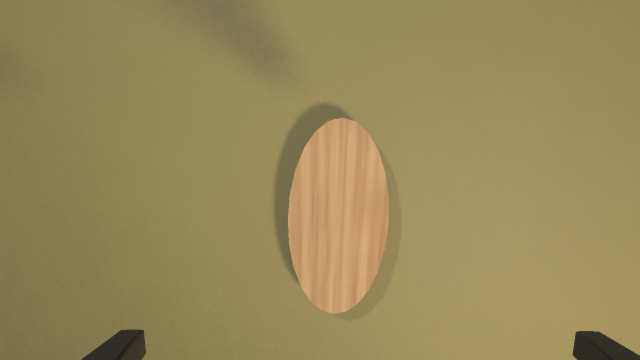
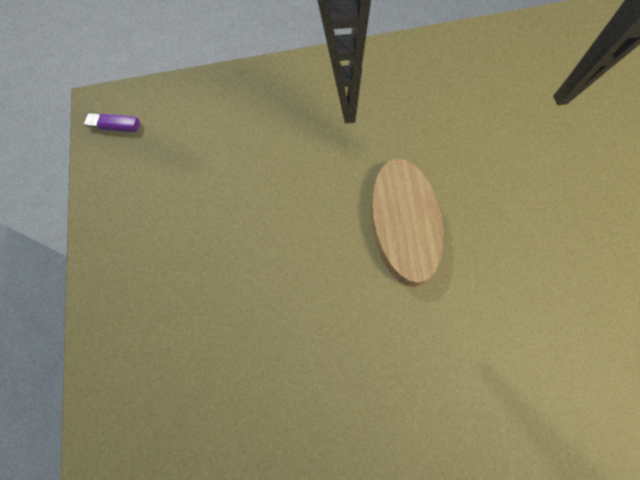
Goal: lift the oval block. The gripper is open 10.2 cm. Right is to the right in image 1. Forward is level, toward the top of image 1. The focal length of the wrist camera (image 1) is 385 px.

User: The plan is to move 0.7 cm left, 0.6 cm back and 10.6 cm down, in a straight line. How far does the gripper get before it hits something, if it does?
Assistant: All the way
